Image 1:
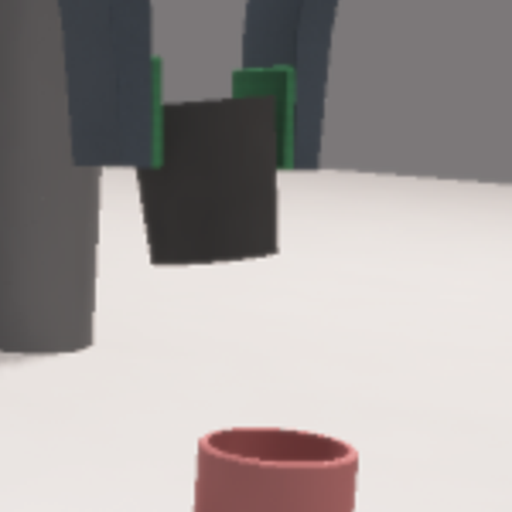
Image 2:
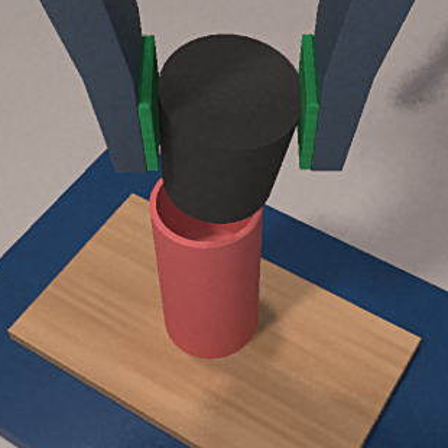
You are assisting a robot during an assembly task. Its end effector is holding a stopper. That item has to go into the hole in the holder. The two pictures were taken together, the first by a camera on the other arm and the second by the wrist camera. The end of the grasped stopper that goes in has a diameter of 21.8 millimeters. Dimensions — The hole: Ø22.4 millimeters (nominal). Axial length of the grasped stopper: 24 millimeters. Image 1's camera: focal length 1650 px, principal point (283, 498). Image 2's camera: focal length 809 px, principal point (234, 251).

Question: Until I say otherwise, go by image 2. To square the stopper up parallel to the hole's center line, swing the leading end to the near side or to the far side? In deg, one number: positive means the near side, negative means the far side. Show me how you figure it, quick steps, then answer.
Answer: If it were straight, the stopper would be seen about 41° from end-on
It's seen about 34° from end-on
Its back end leans 41 - 34 = 7° to the near side, so its leading end points to the far side
So: 7
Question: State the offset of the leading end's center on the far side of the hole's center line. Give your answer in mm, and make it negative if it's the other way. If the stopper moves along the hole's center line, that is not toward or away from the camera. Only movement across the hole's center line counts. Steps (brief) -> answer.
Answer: Image 2: leading end at (217, 175), hole at (206, 201)
Image 1: leading end at (215, 258), hole at (278, 445)
Let g be the gap along the axis, d the offset away from image 2's camera, and s the offset to the right in image 2
s ≈ 2.5 mm
In image 2 it looks 4.5 mm out along the axis: 0.64 g + 0.77 d - 0.01 s = 4.5
In image 1 it looks 28.9 mm out along the axis: 0.97 g - 0.18 d - 0.15 s = 28.9
Solving: g = 27.1 mm, d = -16.6 mm
So: -16.6
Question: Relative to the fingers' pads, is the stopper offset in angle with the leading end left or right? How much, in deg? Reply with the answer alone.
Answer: Left, 6°
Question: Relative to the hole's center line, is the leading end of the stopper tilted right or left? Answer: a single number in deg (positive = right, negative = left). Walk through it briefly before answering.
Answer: Leading end at (217, 175)
20 mm back along its center line: (229, 106)
If it were straight, that would be at (215, 94)
The difference has a component of 12.6 px right
At about 6.18 px/mm, that's 12.6 / 6.18 = 2.0 mm
Its back end leans asin(2.0 / 20) = 6° that way, so its leading end points left
So: -6
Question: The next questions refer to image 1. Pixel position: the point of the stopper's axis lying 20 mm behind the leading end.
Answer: (202, 129)
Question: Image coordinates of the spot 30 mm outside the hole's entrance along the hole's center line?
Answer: (294, 254)
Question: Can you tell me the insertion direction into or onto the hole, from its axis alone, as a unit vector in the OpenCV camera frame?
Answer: [-0.08, 0.96, 0.26]
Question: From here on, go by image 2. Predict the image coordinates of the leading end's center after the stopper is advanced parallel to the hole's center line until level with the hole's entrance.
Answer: (219, 261)
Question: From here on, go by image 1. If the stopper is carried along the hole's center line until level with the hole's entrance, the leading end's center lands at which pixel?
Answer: (203, 423)
